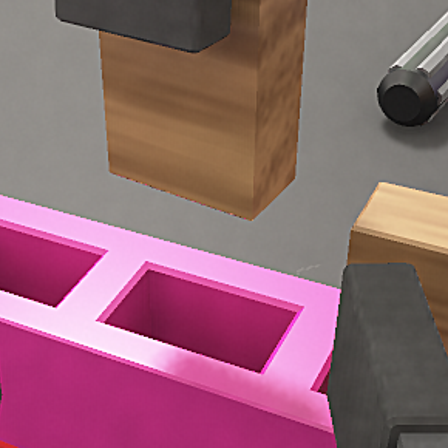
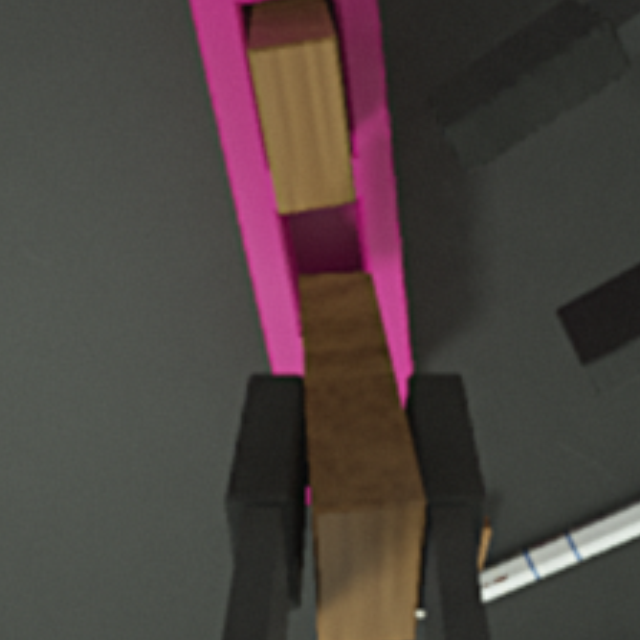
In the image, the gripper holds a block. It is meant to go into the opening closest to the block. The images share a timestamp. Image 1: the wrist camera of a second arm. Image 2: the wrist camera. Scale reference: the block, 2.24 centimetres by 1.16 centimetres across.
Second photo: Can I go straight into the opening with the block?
Not yet. Roll the block 7° counterclockwise, as seen from its back end. Then slide it straight in.
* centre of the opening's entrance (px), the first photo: (200, 313)
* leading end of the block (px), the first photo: (201, 178)
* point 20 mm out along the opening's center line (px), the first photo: (199, 203)
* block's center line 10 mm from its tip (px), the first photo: (200, 112)
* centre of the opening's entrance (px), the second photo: (329, 270)
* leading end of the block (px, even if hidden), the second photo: (336, 334)
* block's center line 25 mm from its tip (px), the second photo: (348, 426)
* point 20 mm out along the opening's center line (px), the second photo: (336, 322)
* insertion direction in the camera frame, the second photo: [-0.08, -0.58, 0.81]
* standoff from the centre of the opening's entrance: 24.0 mm
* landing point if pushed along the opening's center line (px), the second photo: (328, 269)
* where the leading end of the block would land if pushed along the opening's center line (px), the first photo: (201, 313)
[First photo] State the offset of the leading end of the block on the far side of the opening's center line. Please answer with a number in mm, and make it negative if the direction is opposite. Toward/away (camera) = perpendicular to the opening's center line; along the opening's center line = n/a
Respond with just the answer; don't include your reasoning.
0.1
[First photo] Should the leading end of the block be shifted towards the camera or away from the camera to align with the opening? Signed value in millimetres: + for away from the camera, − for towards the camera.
-0.1
